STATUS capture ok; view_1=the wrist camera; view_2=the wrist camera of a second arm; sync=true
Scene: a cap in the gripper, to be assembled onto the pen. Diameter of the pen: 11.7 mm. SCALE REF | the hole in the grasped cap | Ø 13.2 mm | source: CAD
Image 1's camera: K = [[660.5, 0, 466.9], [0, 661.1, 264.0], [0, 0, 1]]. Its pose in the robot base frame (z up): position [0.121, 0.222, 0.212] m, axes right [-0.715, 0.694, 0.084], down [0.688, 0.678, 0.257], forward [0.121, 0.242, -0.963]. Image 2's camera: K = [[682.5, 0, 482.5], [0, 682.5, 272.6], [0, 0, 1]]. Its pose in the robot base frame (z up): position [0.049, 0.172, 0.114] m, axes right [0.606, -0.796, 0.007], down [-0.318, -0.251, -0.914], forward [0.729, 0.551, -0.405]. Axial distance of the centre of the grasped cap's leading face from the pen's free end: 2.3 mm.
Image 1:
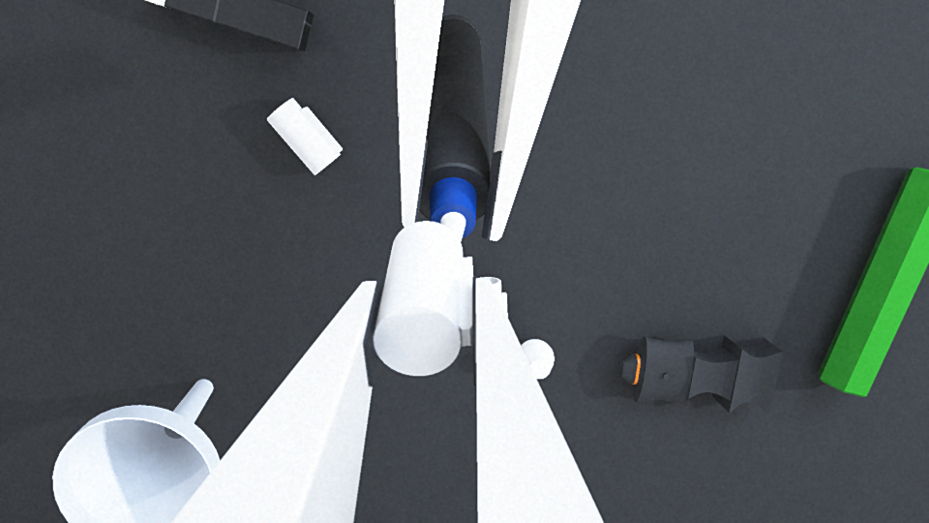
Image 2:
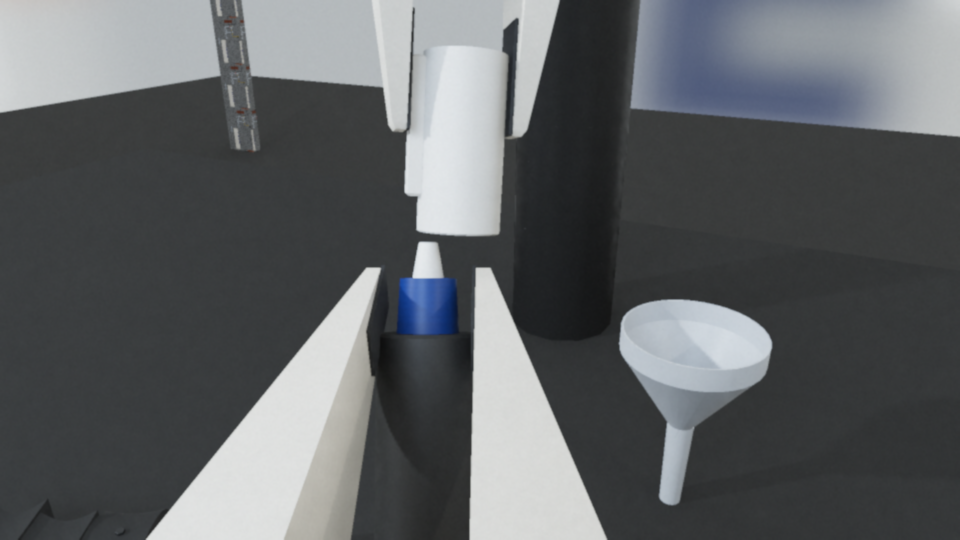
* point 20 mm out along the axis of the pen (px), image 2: (428, 137)
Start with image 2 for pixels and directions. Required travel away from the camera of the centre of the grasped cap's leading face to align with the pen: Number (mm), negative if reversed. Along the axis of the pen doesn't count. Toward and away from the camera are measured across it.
-2.1
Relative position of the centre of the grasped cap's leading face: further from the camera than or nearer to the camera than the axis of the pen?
further
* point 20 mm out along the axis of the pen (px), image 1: (453, 302)
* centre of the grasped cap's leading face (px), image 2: (457, 232)
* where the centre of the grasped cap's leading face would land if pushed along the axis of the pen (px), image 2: (457, 244)
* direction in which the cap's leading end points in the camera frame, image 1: [0.00, -0.51, 0.86]
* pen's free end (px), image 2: (428, 243)
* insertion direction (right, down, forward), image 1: [-0.02, -0.66, 0.75]
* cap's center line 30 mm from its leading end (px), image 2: (465, 70)
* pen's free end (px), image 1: (453, 240)
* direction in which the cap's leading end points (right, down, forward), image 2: [-0.05, 0.99, 0.13]
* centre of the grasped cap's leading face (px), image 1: (427, 252)
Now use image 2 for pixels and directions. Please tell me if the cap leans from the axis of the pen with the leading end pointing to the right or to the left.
left
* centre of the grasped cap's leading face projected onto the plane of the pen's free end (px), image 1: (427, 245)
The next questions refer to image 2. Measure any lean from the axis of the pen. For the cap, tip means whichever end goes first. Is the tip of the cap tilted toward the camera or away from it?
away
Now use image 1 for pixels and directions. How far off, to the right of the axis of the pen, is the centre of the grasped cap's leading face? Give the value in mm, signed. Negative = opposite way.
-5.7
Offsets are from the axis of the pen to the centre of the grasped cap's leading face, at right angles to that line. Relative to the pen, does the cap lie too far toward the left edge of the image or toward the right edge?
It lies too far toward the left edge.
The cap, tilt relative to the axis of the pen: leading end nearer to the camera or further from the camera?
further
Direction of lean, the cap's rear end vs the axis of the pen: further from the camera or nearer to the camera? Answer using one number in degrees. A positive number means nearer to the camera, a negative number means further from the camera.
10
